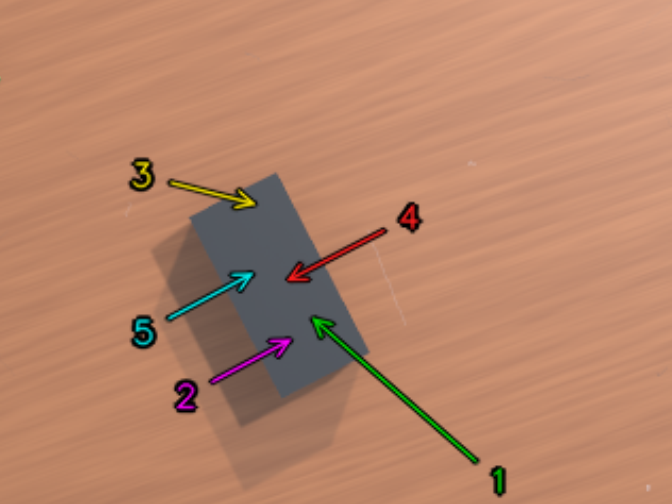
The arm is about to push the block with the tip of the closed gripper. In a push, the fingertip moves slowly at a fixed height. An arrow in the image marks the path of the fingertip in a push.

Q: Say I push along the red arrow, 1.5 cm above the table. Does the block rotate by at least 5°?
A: No.
